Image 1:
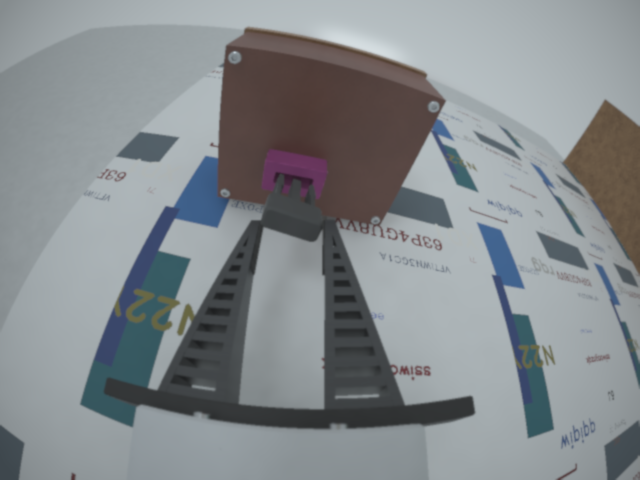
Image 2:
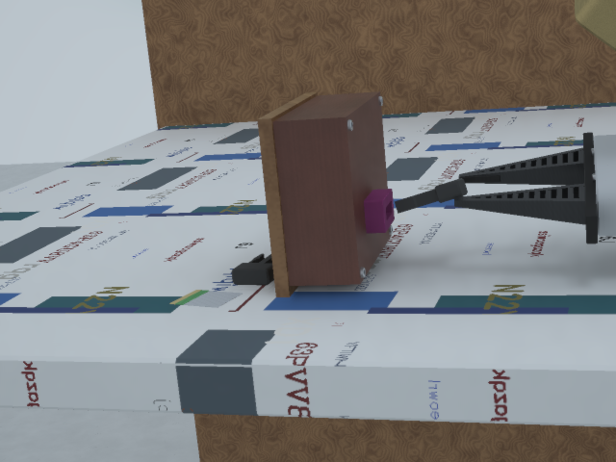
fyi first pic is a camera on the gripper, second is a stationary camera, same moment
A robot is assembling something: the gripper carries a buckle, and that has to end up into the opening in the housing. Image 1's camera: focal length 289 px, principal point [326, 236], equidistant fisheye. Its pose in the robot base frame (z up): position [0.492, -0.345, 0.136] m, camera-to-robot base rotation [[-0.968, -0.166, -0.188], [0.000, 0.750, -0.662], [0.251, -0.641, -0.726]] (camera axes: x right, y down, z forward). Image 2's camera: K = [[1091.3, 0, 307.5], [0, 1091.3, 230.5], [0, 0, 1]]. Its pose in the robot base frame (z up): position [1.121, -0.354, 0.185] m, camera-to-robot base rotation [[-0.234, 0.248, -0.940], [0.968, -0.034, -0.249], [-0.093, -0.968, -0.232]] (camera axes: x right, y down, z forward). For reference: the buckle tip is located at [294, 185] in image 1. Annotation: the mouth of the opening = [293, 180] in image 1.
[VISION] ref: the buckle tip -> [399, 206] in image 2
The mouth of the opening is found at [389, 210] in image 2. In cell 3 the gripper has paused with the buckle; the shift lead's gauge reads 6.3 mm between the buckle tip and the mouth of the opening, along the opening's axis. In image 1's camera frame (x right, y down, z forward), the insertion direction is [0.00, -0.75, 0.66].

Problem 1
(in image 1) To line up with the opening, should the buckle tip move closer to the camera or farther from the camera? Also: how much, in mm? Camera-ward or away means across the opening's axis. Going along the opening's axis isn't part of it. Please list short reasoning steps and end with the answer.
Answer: Image 1: tip at [294, 185], opening at [293, 180]
Image 2: tip at [399, 206], opening at [389, 210]
Let g be the gap along the axis, d the offset away from image 1's camera, and s the offset to the right in image 1
s ≈ 1.2 mm
In image 1 it looks 2.4 mm out along the axis: 0.61 g + 0.79 d = 2.4
In image 2 it looks 6.3 mm out along the axis: 0.98 g + 0.05 d + 0.17 s = 6.3
Solving: g = 6.3 mm, d = -1.8 mm
=> farther, 1.8 mm

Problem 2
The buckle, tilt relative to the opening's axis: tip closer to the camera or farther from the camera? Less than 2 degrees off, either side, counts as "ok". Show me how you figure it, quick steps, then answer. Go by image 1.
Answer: Tip at [294, 185]
30 mm back along its center line: [292, 213]
If it were straight, that would be at [289, 227]
The difference has a component of 12.3 px closer to the camera
At about 1.58 px/mm, that's 12.3 / 1.58 = 7.8 mm
Its rear end leans asin(7.8 / 30) = 15° that way, so its tip points farther from the camera
=> farther

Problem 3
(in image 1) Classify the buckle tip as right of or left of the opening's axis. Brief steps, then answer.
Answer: Tip at [294, 185], opening at [293, 180]
Gap along the axis ≈ 6.3 mm
Pushed straight in, it lands at [295, 178]
Its miss has a component of 2.2 px right
Scale that way ≈ 1.84 px/mm
Offset = 2.2 / 1.84 = 1.2 mm
=> right

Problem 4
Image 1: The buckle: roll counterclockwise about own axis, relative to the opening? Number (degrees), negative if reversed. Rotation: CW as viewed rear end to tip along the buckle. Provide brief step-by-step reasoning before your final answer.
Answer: Across its tip, its midline runs from [277, 179] to [311, 191]
Matched to the opening, that would run from [277, 182] to [312, 189]
So it's rolled about 9° clockwise
=> -9

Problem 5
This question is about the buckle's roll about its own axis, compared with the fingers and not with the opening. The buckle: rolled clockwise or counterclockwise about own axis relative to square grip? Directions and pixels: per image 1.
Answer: clockwise

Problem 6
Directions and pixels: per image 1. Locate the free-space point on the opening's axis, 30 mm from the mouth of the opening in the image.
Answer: [288, 220]

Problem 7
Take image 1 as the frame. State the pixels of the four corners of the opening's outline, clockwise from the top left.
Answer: [275, 171], [314, 179], [310, 190], [273, 183]

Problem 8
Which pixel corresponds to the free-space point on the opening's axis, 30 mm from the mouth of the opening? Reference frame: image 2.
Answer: [438, 208]

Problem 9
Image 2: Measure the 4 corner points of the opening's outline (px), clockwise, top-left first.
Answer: [391, 200], [392, 212], [386, 220], [385, 207]

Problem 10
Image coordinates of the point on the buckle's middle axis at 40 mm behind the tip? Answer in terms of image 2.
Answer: [462, 186]

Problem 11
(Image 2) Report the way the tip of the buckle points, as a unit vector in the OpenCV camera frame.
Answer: [-0.91, 0.28, 0.30]

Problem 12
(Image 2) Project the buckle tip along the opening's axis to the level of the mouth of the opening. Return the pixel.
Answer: [389, 206]
